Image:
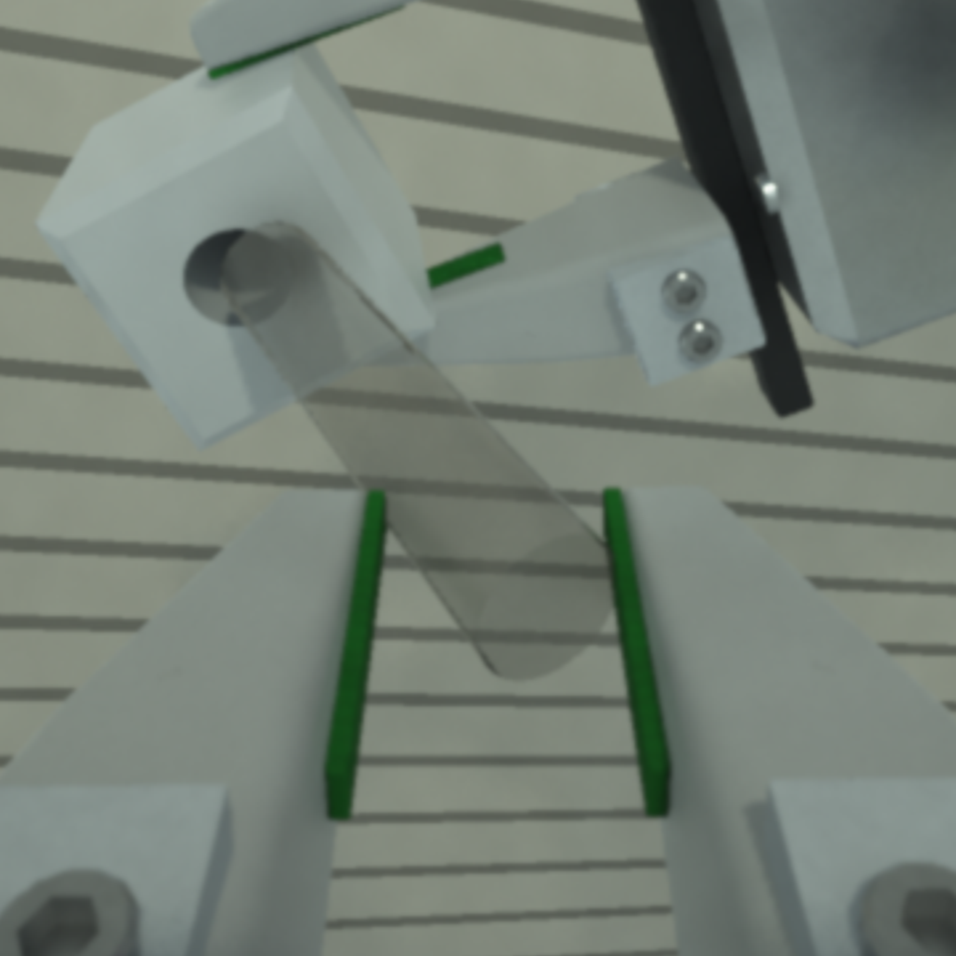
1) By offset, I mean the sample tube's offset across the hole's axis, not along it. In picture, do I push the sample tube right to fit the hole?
No
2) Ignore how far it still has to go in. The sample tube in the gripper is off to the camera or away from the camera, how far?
To the camera, 2.9 mm.
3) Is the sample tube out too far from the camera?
No
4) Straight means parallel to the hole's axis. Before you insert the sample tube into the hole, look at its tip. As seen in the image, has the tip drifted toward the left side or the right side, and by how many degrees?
The left side, 21 degrees
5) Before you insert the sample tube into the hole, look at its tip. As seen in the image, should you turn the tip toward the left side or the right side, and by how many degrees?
The right side, 21 degrees
